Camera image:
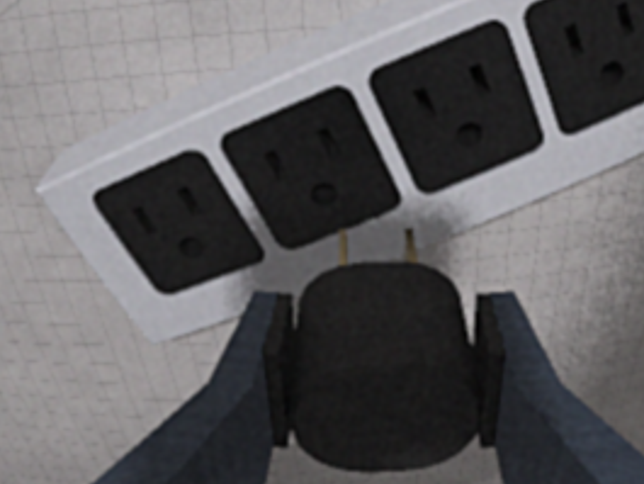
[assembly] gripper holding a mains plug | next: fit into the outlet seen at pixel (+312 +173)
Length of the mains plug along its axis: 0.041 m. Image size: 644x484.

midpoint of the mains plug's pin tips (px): (376, 261)
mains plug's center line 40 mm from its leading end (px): (386, 420)
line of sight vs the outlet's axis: 29°
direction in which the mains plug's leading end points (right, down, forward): [-0.05, -0.44, 0.90]
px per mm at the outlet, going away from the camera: 4.0
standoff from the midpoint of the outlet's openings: 20.5 mm
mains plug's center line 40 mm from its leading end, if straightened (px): (398, 414)
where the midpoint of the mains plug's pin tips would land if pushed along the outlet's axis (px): (368, 207)

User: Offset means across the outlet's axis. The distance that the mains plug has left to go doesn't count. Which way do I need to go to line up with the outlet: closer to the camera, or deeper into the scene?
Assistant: Closer to the camera.

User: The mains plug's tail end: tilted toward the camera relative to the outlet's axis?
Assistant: no

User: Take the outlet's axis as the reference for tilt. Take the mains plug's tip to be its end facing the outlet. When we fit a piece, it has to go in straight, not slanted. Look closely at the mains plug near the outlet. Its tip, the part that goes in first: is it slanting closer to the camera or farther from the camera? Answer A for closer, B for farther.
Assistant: A

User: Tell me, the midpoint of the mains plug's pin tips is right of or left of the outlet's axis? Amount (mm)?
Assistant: right, 11.9 mm

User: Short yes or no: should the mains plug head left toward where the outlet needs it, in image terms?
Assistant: Yes

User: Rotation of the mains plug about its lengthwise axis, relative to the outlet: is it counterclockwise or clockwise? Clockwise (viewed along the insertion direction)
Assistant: clockwise

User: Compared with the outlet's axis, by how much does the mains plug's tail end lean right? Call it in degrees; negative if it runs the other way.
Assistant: -3
